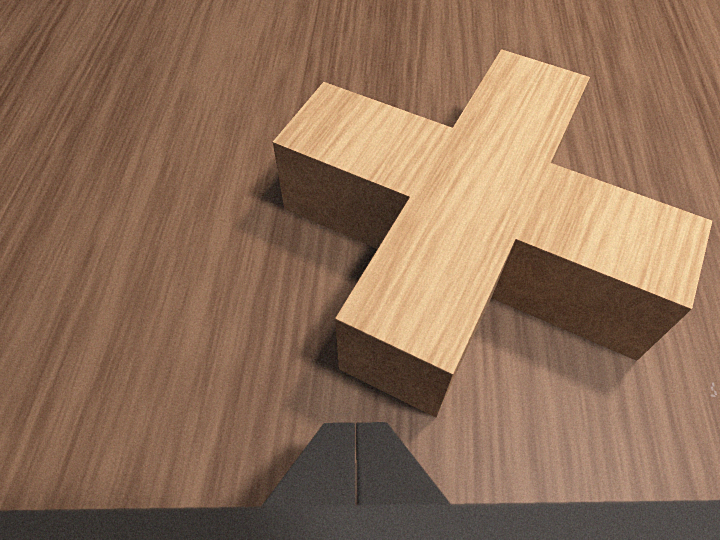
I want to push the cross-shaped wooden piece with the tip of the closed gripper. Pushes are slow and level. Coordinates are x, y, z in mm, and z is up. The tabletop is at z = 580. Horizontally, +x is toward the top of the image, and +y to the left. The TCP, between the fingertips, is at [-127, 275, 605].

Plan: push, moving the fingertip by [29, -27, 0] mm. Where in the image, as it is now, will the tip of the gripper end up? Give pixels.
[470, 306]

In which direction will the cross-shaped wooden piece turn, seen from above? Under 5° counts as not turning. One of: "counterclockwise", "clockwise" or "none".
counterclockwise

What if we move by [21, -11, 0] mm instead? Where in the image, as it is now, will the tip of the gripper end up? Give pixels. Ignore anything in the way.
[404, 339]

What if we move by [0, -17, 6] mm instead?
[441, 420]
